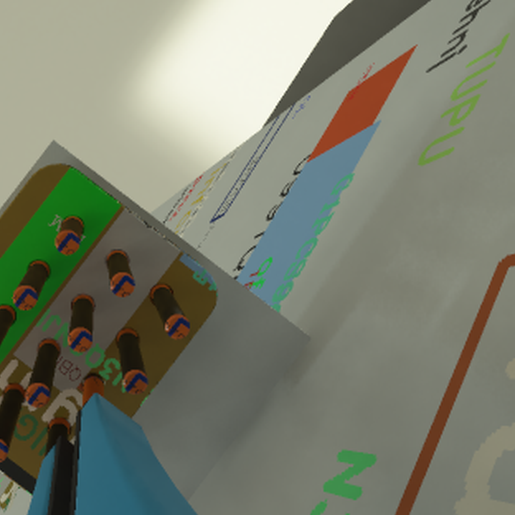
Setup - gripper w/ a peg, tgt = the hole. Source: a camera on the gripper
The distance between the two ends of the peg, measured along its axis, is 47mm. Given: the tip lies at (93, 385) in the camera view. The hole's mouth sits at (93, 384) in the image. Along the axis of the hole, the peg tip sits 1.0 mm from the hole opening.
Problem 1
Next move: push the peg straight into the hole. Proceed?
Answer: Yes. It's lined up and straight, so slide it straight in.
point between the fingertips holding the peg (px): (92, 442)
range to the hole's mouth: 17.6 cm
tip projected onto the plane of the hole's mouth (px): (93, 384)
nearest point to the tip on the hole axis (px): (93, 385)
